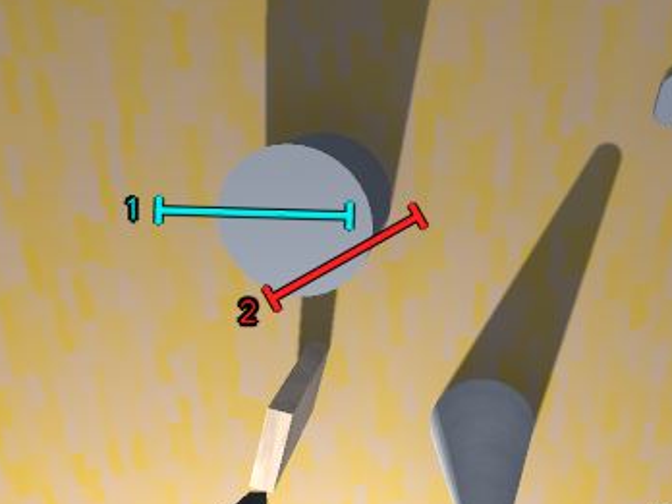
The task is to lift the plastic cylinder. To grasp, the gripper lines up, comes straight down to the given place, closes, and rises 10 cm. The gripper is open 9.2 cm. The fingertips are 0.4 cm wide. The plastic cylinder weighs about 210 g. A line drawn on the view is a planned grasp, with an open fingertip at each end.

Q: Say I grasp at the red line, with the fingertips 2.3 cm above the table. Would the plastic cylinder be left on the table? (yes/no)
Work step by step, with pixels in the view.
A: Open fingertips: [271, 298] and [417, 216]
Way in: clear.
The fingers overlap it by 4.0 cm from their tips.
They meet a corner or a slope.
That's too steep for friction to hold.
Answer: yes
